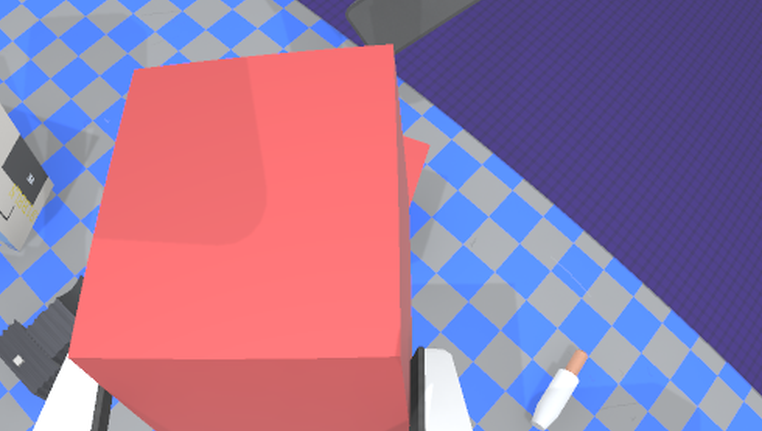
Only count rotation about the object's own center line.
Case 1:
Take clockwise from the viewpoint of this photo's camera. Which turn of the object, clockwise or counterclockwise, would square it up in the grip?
Clockwise

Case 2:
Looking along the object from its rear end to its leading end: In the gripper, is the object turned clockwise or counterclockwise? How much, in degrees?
Counterclockwise, 14 degrees
